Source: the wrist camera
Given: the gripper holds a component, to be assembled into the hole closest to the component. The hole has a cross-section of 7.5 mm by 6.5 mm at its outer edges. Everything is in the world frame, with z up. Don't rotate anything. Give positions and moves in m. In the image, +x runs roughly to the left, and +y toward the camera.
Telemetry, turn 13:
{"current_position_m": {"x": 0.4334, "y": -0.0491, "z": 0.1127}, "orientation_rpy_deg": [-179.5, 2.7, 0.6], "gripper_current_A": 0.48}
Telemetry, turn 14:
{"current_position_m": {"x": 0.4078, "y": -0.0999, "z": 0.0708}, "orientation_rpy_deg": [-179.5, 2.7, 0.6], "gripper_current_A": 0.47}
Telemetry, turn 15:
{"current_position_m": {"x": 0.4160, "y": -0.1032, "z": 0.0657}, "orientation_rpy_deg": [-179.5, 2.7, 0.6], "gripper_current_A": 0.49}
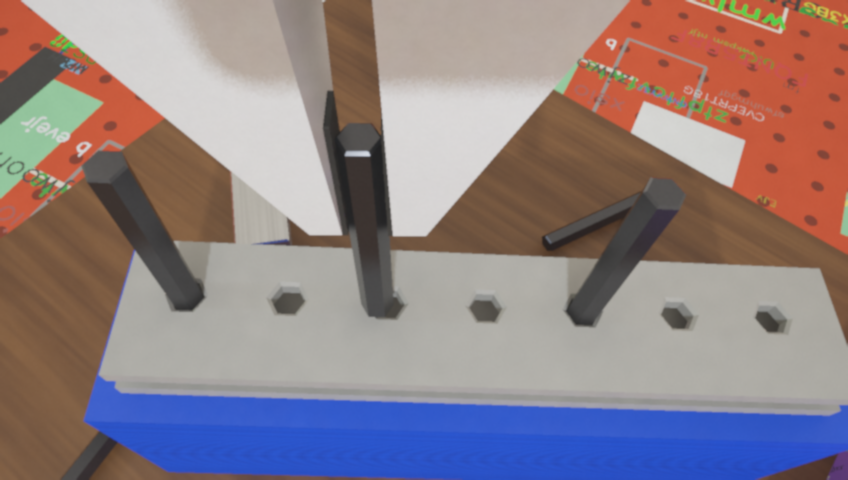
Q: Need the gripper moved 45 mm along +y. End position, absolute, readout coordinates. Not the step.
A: {"x": 0.4160, "y": -0.0582, "z": 0.0657}
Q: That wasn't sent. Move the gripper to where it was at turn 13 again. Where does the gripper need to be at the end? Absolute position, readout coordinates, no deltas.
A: {"x": 0.4334, "y": -0.0491, "z": 0.1127}
